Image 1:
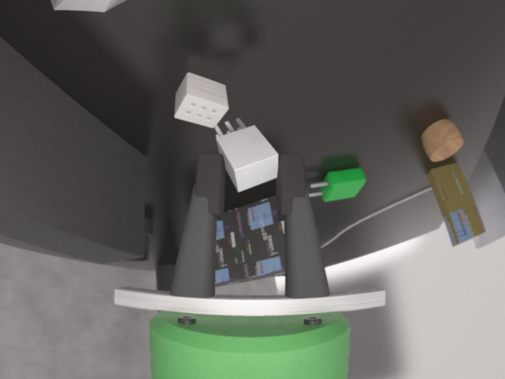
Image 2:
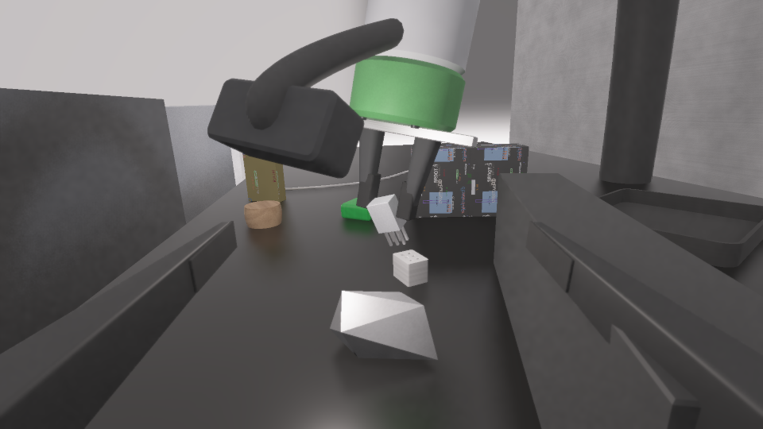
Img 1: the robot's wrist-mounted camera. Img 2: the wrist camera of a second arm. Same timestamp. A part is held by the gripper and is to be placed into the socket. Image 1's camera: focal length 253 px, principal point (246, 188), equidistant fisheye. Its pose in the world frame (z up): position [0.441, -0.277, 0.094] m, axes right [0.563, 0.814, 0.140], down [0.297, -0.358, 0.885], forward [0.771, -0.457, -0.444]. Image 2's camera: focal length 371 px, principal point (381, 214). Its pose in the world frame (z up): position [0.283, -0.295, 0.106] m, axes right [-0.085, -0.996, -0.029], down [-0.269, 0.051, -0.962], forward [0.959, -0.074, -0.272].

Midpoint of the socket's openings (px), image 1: (201, 112)
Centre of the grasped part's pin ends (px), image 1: (227, 127)
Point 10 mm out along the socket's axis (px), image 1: (202, 129)
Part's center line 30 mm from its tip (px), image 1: (255, 170)
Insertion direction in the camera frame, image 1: [-0.14, -0.89, 0.44]
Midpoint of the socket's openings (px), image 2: (410, 256)
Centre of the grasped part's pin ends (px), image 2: (399, 242)
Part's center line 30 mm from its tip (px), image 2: (382, 203)
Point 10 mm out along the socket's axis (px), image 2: (410, 241)
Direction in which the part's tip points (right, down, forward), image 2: [0.38, 0.85, 0.35]
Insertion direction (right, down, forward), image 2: [0.03, 0.96, 0.27]
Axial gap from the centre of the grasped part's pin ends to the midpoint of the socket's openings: 5.9 mm
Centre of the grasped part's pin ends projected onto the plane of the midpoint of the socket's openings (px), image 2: (399, 250)
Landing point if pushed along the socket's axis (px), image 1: (226, 118)
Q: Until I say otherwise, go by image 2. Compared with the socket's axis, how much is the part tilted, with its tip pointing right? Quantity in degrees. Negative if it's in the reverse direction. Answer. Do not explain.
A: 21
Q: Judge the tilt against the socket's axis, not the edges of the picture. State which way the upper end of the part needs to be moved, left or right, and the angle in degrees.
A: Right, 21 degrees
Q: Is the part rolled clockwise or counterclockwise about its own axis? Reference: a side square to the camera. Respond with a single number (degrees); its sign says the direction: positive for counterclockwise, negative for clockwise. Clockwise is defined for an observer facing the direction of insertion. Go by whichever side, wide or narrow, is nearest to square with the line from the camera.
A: -35
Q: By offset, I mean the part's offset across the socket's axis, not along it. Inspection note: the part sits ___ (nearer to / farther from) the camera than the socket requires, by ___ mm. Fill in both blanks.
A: Farther from, 10.0 mm
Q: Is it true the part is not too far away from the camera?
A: No
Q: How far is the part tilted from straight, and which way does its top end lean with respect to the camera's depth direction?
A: 8 degrees, top end toward the camera
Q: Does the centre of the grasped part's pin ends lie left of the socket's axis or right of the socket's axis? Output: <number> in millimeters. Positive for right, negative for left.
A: -6.8
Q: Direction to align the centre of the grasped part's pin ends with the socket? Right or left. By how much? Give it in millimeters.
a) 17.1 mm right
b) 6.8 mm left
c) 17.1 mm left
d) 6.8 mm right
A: d
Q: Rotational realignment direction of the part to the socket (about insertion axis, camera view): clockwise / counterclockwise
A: clockwise
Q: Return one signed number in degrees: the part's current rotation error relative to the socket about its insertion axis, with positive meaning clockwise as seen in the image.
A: -35
